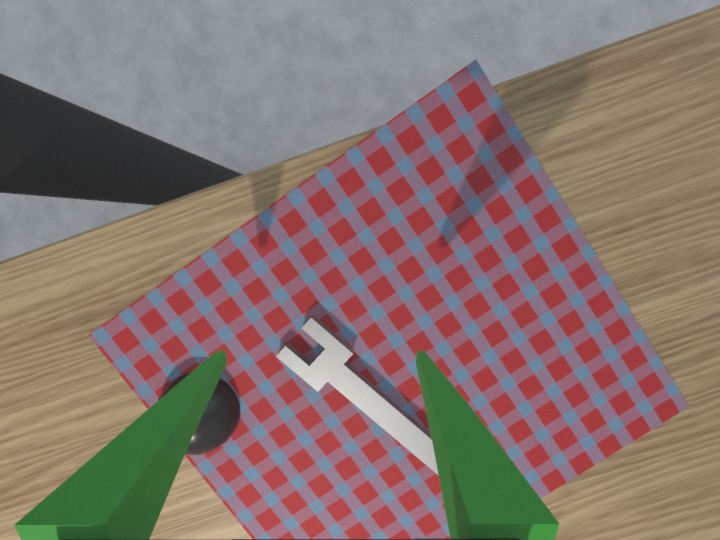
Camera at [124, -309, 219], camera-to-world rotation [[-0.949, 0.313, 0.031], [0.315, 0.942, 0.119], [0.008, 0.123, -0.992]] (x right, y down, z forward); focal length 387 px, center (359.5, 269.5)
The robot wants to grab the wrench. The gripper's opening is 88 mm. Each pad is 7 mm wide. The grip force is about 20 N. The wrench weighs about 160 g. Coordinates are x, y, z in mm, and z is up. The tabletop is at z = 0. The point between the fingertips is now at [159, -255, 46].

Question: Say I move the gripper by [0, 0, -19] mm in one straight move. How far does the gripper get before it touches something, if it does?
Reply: All the way

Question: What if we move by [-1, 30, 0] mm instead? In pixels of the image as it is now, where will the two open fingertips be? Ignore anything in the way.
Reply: [250, 413] and [436, 413]

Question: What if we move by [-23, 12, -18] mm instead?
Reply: [289, 351] and [461, 351]
